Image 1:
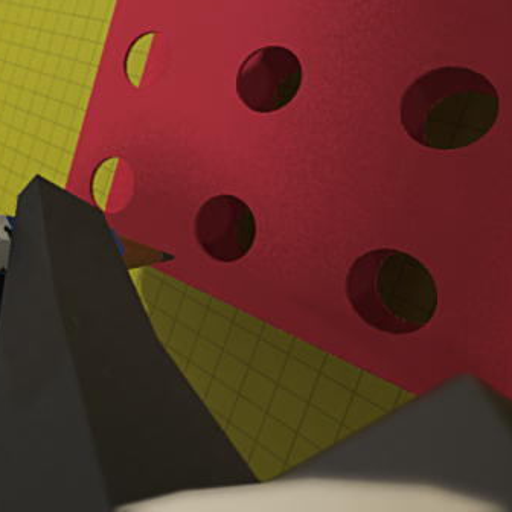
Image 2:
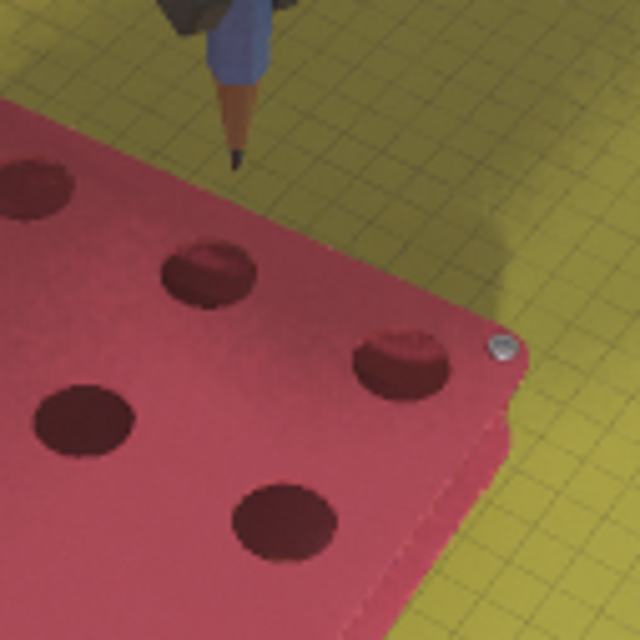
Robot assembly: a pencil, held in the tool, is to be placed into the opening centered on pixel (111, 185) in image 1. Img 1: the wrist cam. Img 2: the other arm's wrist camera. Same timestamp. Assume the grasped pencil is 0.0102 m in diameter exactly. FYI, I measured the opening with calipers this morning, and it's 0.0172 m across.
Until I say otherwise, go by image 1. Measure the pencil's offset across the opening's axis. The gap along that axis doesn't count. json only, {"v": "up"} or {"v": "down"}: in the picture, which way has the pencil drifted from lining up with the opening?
{"v": "down"}

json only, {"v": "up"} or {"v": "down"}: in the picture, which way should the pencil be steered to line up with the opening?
{"v": "up"}

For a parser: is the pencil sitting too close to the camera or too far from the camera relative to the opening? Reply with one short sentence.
It is too close to the camera.

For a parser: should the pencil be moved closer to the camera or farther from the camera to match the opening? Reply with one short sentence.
It should be moved farther from the camera.
